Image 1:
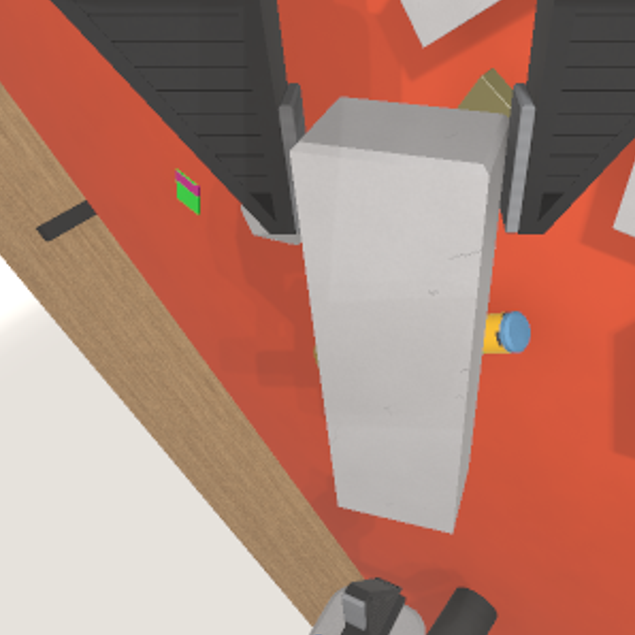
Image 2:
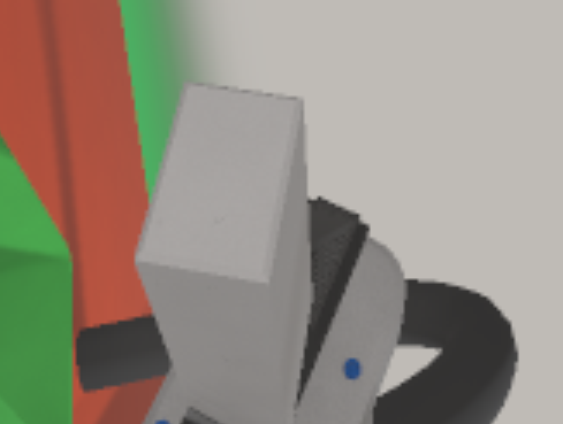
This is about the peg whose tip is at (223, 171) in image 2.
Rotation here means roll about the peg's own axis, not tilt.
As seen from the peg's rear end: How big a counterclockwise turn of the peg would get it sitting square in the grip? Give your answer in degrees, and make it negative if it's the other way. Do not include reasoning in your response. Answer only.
15
